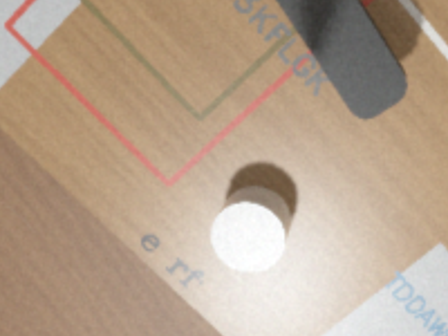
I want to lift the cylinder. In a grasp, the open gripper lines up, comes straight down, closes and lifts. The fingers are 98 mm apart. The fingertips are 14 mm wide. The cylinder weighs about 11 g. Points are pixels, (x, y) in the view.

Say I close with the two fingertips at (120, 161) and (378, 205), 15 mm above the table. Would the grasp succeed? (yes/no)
no
